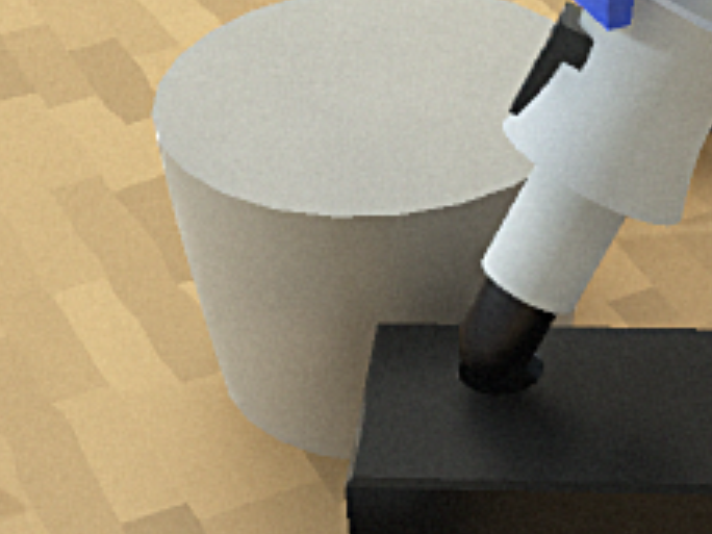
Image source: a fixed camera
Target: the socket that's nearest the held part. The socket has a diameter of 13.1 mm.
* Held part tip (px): x=482, y=365
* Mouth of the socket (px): x=500, y=367
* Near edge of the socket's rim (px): x=501, y=393
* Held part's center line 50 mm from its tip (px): x=637, y=90
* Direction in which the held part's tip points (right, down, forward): [-0.46, 0.85, 0.26]
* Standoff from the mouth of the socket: 3 mm
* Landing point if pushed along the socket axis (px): x=483, y=381
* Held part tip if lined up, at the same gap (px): x=499, y=351
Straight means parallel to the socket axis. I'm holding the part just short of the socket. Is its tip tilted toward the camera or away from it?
Toward the camera.
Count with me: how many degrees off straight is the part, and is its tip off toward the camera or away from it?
14 degrees, toward the camera.
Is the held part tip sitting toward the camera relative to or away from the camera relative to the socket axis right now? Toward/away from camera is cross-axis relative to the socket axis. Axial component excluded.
Toward
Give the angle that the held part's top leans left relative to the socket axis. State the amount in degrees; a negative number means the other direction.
-30
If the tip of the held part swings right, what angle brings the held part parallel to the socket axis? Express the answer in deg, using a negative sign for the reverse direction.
30
